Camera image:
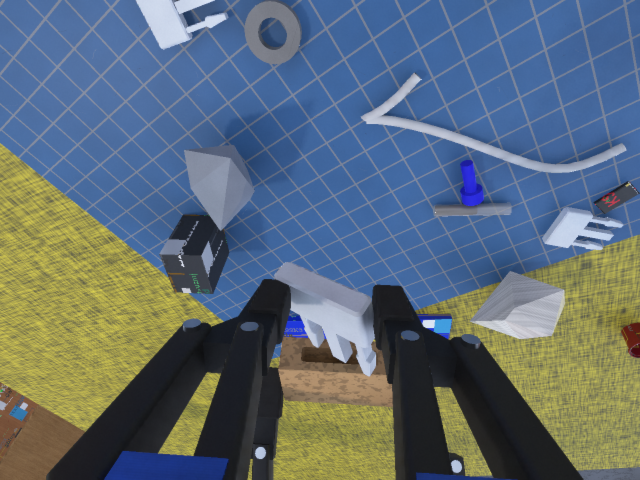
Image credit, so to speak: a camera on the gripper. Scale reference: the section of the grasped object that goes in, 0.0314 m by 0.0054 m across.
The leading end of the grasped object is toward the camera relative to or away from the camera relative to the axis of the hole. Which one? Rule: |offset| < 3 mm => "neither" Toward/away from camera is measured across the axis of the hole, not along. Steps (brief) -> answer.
Tip at (343, 354), hole at (339, 356)
Gap along the axis ≈ 5.7 mm
Pushed straight in, it lands at (342, 361)
Its miss has a component of 4.7 px toward the camera
Scale that way ≈ 2.21 px/mm
Offset = 4.7 / 2.21 = 2.1 mm
Answer: neither
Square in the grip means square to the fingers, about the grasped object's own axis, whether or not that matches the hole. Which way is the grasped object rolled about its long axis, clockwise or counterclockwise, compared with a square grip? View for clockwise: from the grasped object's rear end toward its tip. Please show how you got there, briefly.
Across its tip, its midline runs from (339, 360) to (346, 349)
Square in the fingers, that would run from (343, 360) to (343, 348)
So it's rolled about 31° clockwise
Answer: clockwise
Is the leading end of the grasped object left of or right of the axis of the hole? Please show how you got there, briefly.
Tip at (343, 354), hole at (339, 356)
Gap along the axis ≈ 5.7 mm
Pushed straight in, it lands at (342, 361)
Its miss has a component of 3.5 px right
Scale that way ≈ 2.34 px/mm
Offset = 3.5 / 2.34 = 1.5 mm
Answer: right
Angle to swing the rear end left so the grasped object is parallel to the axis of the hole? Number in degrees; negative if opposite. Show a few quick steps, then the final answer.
Tip at (343, 354)
30 mm back along its center line: (329, 316)
If it were straight, that would be at (345, 315)
The difference has a component of 16.0 px left
At about 2.8 px/mm, that's 16.0 / 2.8 = 5.7 mm
Its rear end leans asin(5.7 / 30) = 11° that way, so its tip points right
Answer: -11
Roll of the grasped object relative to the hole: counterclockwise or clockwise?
clockwise
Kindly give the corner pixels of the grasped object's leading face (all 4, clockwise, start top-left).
(319, 335), (376, 365), (369, 376), (312, 344)
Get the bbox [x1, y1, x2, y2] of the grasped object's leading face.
[312, 335, 376, 376]
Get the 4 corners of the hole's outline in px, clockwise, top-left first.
(302, 346), (377, 350), (378, 365), (300, 361)
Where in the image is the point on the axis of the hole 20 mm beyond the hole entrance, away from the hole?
(340, 332)
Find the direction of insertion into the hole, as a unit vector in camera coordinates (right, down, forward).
[0.02, 0.69, 0.73]
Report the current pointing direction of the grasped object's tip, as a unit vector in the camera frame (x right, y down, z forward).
[0.21, 0.68, 0.70]
